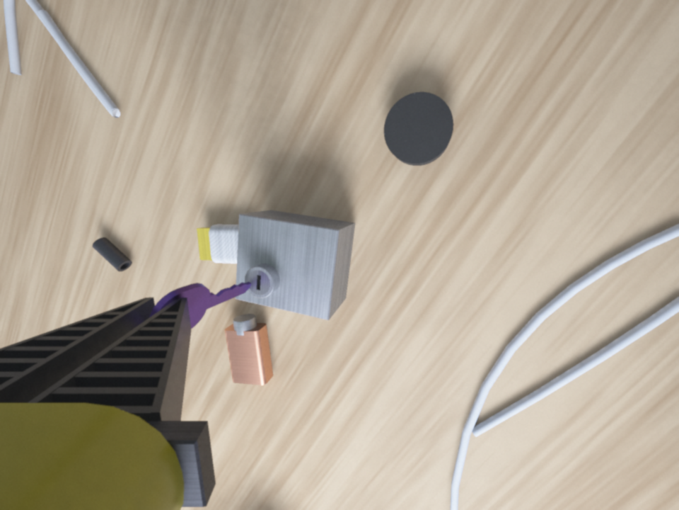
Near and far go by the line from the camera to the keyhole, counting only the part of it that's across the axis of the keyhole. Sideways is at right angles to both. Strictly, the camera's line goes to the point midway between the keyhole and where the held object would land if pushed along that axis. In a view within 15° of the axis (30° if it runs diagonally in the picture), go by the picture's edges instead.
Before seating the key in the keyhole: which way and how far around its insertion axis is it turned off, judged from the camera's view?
clockwise 19°
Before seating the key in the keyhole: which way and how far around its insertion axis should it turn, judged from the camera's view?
counterclockwise 19°
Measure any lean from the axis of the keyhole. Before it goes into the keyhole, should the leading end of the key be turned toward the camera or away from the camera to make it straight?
away
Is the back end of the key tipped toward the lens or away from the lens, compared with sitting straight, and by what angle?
Away from the lens, 11°
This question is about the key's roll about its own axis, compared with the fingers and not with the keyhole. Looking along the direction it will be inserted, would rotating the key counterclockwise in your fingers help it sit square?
Yes
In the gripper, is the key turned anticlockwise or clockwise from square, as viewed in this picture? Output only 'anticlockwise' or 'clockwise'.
clockwise
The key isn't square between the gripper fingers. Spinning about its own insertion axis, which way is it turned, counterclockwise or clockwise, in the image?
clockwise
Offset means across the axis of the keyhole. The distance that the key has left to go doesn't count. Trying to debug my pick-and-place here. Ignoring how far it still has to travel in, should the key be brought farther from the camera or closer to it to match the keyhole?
Closer
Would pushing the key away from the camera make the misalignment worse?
Yes
